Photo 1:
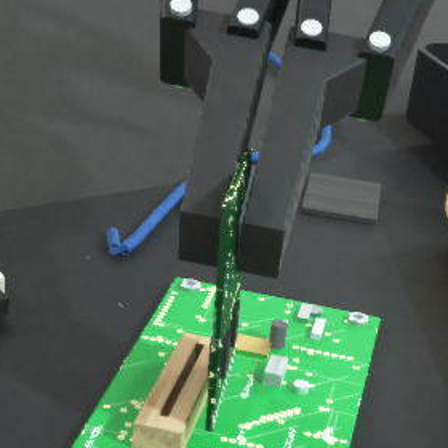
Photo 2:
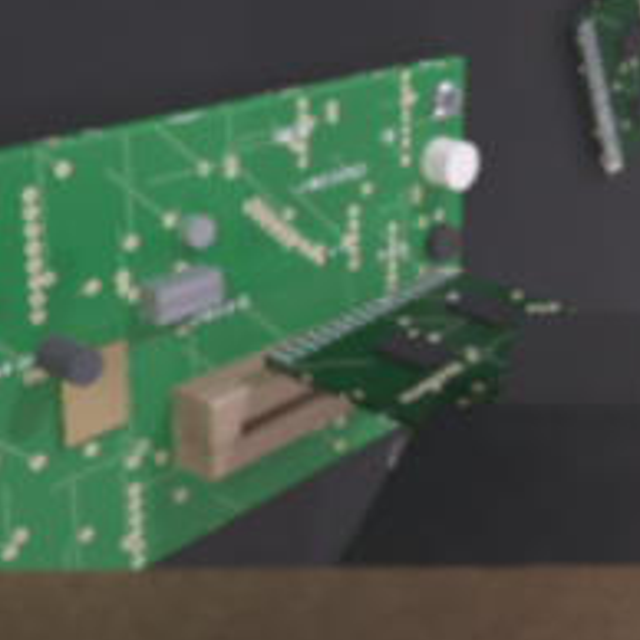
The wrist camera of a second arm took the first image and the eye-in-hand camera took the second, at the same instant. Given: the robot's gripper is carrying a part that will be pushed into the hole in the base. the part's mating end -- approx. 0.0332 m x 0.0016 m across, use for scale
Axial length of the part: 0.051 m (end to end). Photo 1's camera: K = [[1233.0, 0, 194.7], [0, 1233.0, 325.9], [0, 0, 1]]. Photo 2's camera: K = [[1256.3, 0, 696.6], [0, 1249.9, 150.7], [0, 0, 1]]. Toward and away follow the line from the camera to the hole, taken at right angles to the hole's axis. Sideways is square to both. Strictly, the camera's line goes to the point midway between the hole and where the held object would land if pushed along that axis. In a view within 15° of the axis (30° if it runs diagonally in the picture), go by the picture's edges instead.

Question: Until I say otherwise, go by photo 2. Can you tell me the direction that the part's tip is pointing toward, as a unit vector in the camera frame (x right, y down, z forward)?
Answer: [-0.87, -0.23, 0.44]

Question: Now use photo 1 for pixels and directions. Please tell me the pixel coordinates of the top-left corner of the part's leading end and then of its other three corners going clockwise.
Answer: (227, 356), (234, 357), (212, 432), (205, 431)

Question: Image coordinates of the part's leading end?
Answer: (220, 392)

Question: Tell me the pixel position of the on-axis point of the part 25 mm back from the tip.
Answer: (228, 290)

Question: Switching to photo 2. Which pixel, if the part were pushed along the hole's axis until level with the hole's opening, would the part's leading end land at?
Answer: (357, 310)

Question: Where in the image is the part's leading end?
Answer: (358, 311)

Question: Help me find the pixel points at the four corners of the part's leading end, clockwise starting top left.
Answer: (262, 355), (440, 264), (440, 274), (262, 366)

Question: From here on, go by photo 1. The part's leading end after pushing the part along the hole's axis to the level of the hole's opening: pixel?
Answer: (220, 393)

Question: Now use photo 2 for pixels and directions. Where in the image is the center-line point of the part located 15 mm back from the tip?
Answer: (444, 344)

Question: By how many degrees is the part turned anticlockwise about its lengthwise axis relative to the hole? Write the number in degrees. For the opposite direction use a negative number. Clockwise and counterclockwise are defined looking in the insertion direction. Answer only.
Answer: 4.0

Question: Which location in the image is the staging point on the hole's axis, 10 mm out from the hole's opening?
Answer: (396, 402)

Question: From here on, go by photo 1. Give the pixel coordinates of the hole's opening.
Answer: (182, 378)

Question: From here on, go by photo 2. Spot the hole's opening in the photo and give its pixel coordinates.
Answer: (340, 382)

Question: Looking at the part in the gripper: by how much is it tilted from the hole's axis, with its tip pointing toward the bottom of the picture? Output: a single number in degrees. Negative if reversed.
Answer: -2.2

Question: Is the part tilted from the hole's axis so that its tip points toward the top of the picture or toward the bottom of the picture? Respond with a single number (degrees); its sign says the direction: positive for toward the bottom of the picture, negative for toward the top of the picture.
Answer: -2.2

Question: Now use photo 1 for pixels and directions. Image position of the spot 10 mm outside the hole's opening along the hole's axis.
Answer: (187, 339)

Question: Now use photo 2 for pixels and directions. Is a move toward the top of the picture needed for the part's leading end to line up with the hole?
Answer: no
